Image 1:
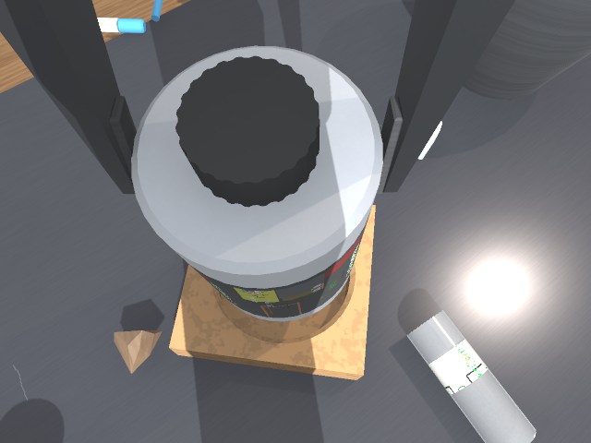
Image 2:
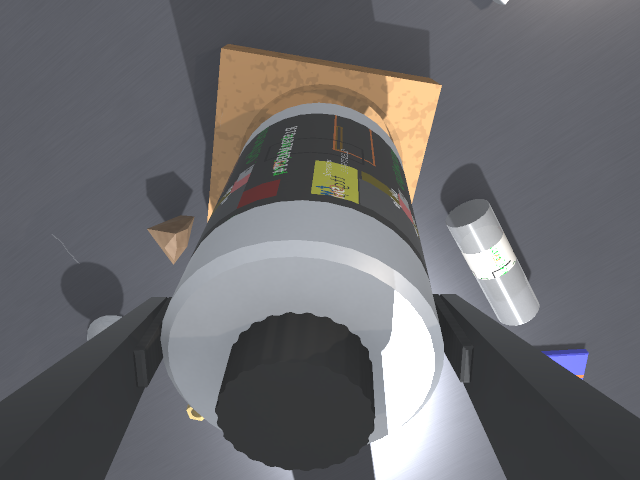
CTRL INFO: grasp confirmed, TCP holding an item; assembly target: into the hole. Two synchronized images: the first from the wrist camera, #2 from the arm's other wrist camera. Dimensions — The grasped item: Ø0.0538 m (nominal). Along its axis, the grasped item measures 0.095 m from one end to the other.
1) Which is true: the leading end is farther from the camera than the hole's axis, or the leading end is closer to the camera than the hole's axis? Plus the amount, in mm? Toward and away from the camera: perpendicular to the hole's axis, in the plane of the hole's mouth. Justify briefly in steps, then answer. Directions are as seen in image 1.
Image 1: leading end at x=281, y=249, hole at x=283, y=270
Image 2: leading end at x=320, y=183, hole at x=321, y=169
Let g be the gap along the axis, d the offset away from image 1's camera, and s the offset to the right in image 1
s ≈ -0.9 mm
In image 1 it looks 7.8 mm out along the axis: 0.32 g + 0.95 d + 0.01 s = 7.8
In image 2 it looks 4.6 mm out along the axis: 0.3 g - 0.94 d + 0.14 s = 4.6
Solving: g = 20.2 mm, d = 1.4 mm
So: farther, 1.4 mm

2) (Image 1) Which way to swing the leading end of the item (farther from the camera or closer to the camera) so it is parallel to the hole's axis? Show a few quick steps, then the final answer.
If it were straight, the item would be seen about 21° from end-on
It's seen about 15° from end-on
Its tail end leans 21 - 15 = 6° closer to the camera, so its leading end points farther from the camera
So: closer

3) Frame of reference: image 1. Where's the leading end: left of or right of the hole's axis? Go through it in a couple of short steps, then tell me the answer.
Leading end at x=281, y=249, hole at x=283, y=270
Gap along the axis ≈ 20.3 mm
Pushed straight in, it lands at x=281, y=266
Its miss has a component of 2.3 px left
Scale that way ≈ 2.43 px/mm
Offset = 2.3 / 2.43 = 0.9 mm
So: left

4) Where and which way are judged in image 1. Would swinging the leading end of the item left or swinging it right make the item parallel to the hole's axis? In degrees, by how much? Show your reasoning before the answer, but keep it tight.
Leading end at x=281, y=249
50 mm back along its center line: x=269, y=202
If it were straight, that would be at x=282, y=184
The difference has a component of 12.9 px left
At about 3.62 px/mm, that's 12.9 / 3.62 = 3.6 mm
Its tail end leans asin(3.6 / 50) = 4° that way, so its leading end points right
So: left, 4°
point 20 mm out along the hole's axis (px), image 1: x=284, y=253
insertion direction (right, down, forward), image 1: [-0.03, 0.41, 0.91]
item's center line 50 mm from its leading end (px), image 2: x=311, y=269
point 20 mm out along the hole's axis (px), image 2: x=323, y=187
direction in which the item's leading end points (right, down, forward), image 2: [0.05, -0.51, 0.86]
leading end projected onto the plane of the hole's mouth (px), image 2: x=318, y=165
